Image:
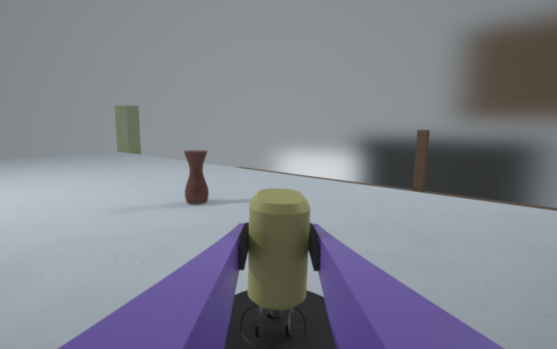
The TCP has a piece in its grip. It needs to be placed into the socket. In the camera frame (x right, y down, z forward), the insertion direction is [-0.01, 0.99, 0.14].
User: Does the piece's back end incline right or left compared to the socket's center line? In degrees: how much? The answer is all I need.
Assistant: 1° right
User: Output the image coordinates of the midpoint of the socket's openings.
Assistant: [273, 323]
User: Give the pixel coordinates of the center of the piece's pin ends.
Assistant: [275, 322]
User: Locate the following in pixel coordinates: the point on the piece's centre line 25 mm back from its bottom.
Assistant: [277, 269]
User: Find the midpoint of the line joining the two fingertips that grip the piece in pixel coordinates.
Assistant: [278, 232]
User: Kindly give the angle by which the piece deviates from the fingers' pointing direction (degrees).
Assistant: 90
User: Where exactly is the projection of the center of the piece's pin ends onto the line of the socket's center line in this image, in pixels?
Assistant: [273, 322]
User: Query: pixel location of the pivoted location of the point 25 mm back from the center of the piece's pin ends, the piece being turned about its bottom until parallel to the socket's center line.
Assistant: [276, 269]
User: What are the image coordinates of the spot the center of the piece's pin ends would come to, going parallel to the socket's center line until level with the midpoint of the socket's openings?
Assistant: [275, 323]
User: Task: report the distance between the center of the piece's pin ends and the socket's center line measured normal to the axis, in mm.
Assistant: 1.1
